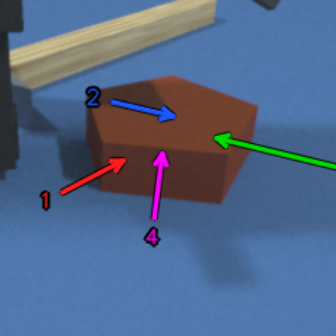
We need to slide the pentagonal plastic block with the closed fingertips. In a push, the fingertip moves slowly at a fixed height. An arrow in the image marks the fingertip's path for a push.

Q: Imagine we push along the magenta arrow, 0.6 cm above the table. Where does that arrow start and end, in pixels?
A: From (154, 218) to (162, 153)

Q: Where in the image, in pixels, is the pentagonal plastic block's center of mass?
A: (167, 134)

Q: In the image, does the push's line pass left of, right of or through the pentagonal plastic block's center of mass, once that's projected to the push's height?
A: Through it

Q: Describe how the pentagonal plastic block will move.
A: It slides along with almost no turn.
